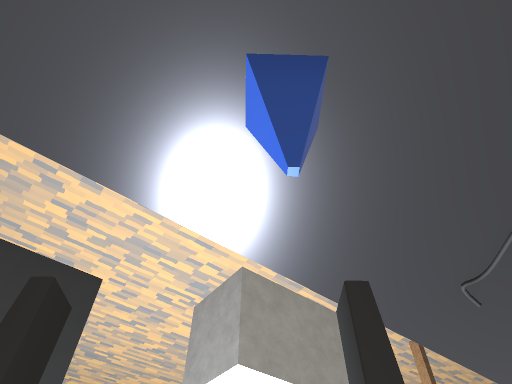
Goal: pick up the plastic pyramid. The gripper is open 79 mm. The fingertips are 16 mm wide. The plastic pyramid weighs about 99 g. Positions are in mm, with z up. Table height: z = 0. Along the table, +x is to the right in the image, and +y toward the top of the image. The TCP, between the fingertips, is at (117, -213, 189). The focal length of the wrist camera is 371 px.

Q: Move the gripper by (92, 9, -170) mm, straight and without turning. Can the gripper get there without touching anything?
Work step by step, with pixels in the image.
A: Path of the gripper's tip: (202, 295) to (381, 52)
Height above the table: 189 mm to 19 mm
Nothing is in the way.
Answer: Yes.

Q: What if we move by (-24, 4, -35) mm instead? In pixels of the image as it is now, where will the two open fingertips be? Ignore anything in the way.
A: (33, 201) and (257, 204)

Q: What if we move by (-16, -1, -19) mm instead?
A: (40, 245) and (282, 248)
